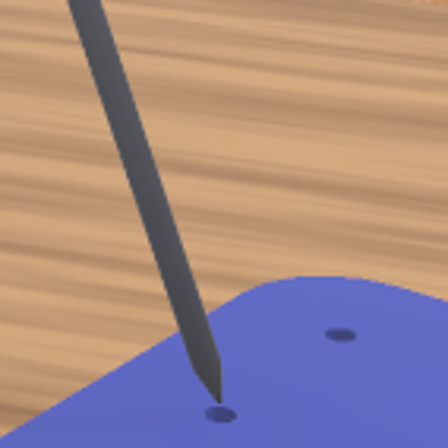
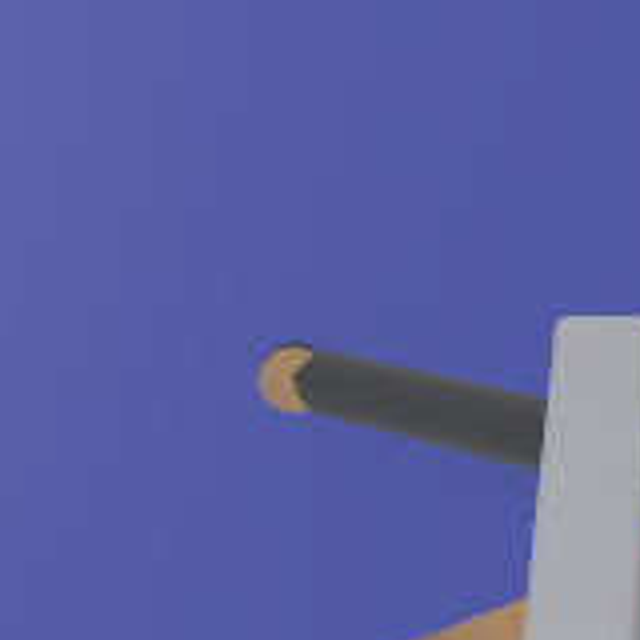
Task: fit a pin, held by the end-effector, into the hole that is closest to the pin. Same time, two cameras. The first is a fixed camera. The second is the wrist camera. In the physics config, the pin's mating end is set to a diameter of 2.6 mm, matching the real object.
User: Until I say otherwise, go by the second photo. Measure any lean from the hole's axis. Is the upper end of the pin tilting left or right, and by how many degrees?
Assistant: Right, 18 degrees
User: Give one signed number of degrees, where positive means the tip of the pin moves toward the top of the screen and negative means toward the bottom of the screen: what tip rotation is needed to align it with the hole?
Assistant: -9
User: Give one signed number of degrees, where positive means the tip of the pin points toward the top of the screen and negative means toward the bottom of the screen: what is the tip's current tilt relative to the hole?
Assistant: 9
